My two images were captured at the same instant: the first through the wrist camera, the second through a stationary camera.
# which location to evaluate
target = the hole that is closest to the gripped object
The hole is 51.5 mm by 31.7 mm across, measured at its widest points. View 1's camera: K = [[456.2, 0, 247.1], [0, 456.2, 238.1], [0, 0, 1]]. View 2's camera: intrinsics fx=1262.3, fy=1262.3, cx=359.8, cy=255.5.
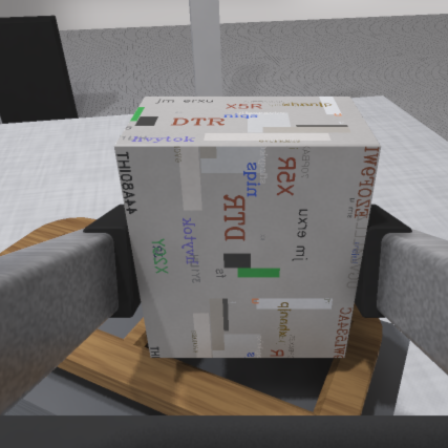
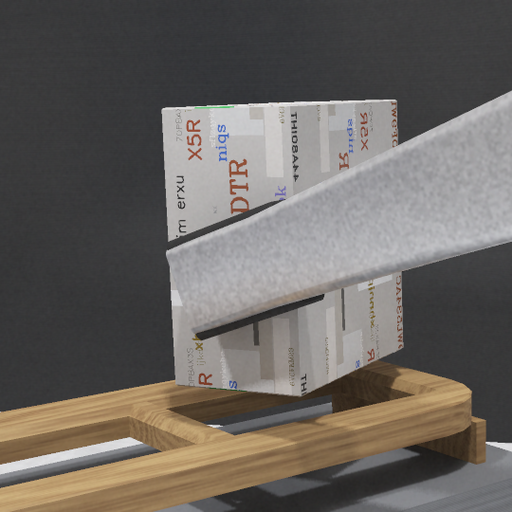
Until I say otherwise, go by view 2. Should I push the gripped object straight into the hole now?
Not yet. Turn the gripped object 25° clockwise, as seen from its top. Then guide it straight in.
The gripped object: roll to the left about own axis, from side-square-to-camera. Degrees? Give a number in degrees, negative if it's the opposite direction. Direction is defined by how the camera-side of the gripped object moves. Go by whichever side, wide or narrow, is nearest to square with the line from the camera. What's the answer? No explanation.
+30
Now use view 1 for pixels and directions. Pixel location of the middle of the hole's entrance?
(246, 332)
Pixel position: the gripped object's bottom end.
(247, 317)
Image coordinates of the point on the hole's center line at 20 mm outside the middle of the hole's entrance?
(246, 281)
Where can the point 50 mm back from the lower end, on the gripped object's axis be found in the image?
(247, 154)
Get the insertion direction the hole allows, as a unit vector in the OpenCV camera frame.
[0.00, 0.82, 0.58]
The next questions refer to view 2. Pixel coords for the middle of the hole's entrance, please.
(294, 395)
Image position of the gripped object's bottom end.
(295, 366)
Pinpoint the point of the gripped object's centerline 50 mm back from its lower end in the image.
(287, 142)
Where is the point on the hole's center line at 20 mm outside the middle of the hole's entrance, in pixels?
(292, 308)
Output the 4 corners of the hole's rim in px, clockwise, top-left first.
(158, 401), (340, 365), (426, 389), (237, 431)
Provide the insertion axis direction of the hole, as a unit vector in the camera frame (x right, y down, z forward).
[0.01, 0.99, 0.14]
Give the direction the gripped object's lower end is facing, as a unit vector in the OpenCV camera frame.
[0.03, 0.99, 0.13]
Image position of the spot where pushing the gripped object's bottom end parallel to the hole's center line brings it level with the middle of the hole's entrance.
(296, 395)
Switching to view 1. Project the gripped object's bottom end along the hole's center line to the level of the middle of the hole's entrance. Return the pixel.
(247, 333)
